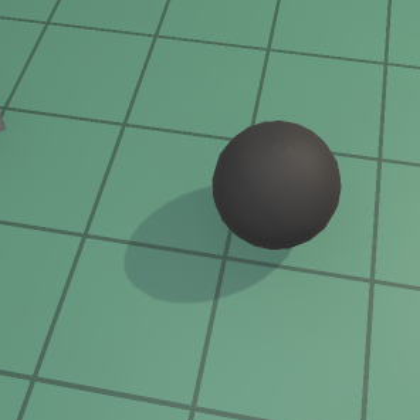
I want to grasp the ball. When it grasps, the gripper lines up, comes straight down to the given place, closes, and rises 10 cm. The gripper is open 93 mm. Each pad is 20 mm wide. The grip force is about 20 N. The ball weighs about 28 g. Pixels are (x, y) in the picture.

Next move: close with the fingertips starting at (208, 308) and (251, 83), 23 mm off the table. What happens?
It's held firmly, and lifts cleanly.
